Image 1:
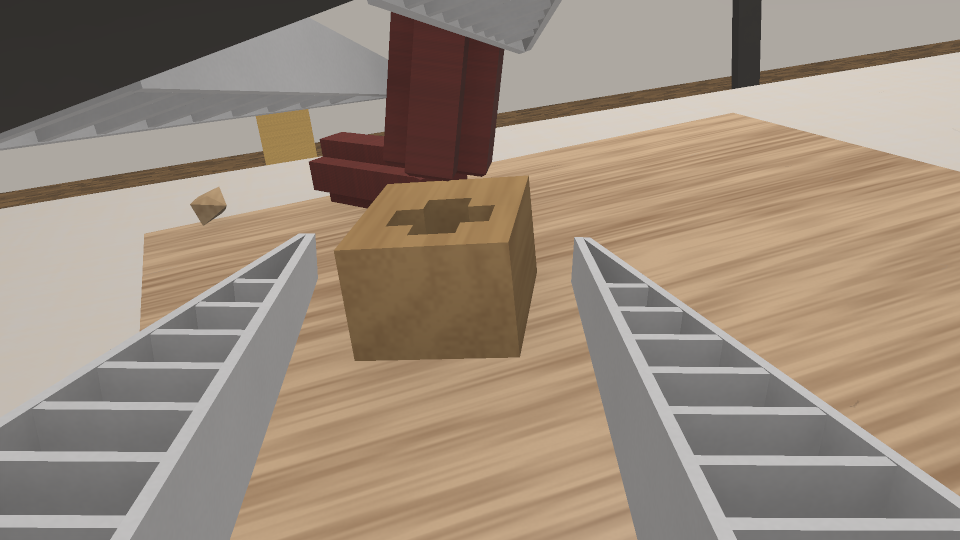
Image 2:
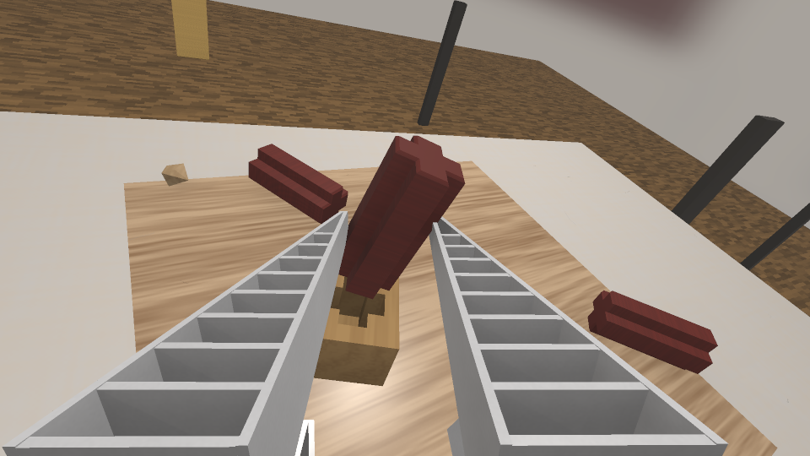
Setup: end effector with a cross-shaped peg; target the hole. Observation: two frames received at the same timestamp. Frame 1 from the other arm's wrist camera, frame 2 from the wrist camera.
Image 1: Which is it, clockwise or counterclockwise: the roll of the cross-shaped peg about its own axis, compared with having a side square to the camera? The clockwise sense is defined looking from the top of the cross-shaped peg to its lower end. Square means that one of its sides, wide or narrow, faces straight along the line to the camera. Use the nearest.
clockwise

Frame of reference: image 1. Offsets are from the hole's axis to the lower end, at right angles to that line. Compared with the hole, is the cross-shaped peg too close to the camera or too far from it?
Too far

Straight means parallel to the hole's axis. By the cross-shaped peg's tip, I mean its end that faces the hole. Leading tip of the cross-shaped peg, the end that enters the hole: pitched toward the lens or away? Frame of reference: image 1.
Away

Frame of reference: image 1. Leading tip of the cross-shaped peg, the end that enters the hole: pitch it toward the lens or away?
Toward the lens

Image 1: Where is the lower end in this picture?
(438, 164)

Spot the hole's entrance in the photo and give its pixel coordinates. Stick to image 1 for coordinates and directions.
(441, 215)

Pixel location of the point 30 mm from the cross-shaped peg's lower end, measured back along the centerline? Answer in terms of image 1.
(446, 58)

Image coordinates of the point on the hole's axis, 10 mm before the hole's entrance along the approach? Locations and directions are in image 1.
(436, 181)

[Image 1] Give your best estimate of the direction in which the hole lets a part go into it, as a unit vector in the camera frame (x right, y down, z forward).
[0.11, 0.92, 0.39]

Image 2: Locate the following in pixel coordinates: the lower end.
(360, 272)

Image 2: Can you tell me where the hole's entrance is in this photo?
(355, 300)

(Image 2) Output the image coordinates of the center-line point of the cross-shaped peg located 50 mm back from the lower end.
(408, 194)

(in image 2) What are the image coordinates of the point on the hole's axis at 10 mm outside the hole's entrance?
(358, 286)

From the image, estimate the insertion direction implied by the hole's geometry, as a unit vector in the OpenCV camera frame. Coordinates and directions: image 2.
[-0.26, 0.75, 0.61]

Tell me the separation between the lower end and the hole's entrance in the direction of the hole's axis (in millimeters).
13.2 mm

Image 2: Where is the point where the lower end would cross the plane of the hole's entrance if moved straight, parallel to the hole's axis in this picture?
(355, 290)

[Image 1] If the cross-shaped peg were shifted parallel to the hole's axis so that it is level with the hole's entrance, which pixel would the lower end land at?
(444, 208)
